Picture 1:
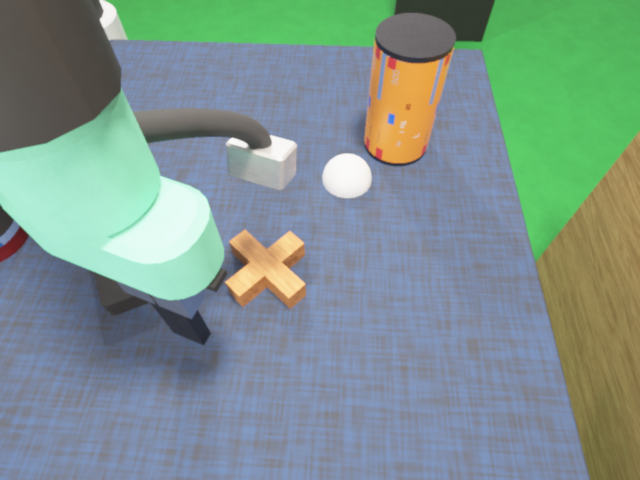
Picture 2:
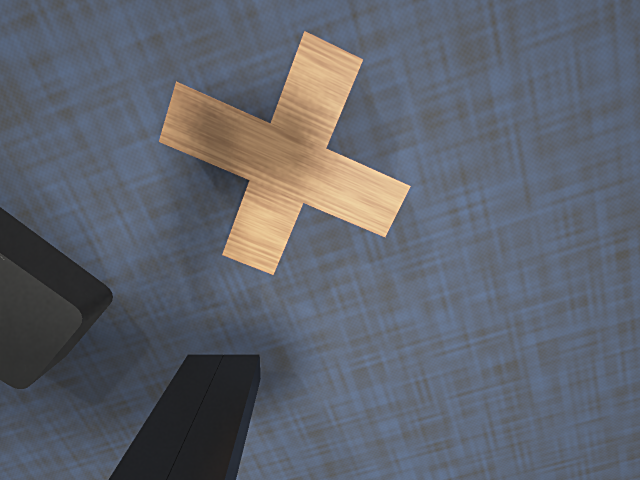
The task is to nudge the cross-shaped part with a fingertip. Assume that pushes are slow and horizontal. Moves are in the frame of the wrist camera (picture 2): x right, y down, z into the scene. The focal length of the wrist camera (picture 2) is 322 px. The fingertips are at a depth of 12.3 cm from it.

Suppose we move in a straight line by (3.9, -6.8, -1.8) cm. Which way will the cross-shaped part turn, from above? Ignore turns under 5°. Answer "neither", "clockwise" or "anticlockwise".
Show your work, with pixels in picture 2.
The push goes from (225, 365) to (330, 175).
In picture 2, it goes mostly up.
The center of mass is at (289, 163).
The push's line passes right of the center of mass.
Pushing up, right of the center of mass, turns it counterclockwise.
Answer: anticlockwise

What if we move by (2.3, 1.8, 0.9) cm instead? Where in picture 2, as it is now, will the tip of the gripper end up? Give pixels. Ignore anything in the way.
(288, 400)

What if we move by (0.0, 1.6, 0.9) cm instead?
(231, 395)
